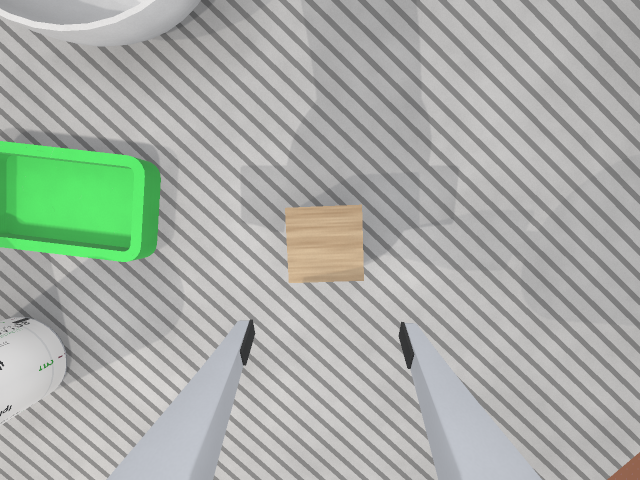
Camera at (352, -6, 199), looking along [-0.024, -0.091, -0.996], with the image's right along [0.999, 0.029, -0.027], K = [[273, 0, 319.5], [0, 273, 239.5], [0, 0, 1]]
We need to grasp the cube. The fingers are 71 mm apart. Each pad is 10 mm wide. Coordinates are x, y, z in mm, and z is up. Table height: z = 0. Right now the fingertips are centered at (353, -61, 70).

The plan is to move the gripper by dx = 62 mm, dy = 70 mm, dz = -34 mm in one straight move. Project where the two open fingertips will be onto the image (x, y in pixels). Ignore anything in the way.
(375, 191) and (498, 192)

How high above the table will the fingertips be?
36 mm

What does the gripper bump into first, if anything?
The cube

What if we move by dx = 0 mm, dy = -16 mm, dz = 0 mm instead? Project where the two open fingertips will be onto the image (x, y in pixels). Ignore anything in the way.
(254, 357) and (397, 360)

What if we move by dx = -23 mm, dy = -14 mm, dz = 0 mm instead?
(207, 350) and (350, 353)
